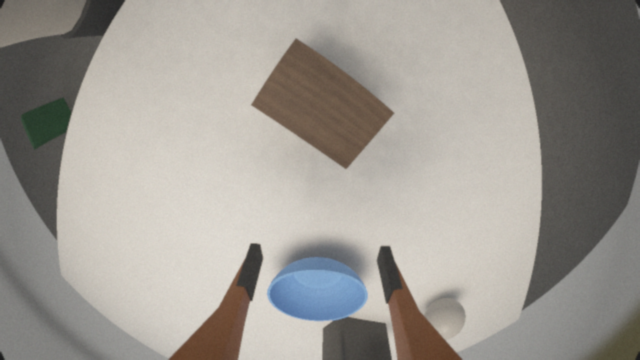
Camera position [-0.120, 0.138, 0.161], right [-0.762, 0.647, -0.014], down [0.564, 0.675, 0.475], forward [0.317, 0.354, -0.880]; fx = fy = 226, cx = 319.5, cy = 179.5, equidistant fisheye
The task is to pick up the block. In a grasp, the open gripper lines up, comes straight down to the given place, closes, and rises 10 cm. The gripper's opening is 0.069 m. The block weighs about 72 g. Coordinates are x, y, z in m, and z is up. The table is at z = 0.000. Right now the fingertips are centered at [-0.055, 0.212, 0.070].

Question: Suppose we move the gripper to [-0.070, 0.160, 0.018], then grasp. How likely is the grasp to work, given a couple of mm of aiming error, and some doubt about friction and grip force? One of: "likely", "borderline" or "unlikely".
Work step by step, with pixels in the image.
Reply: Open fingertips: [239, 143] and [339, 144]
Their height above the table: 0.018 m
Way in: a finger hits the block at [351, 163].
Answer: unlikely

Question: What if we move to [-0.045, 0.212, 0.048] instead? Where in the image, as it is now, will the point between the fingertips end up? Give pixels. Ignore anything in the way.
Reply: [309, 236]

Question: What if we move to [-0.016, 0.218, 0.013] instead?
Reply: [291, 228]

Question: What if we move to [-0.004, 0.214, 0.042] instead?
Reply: [272, 256]
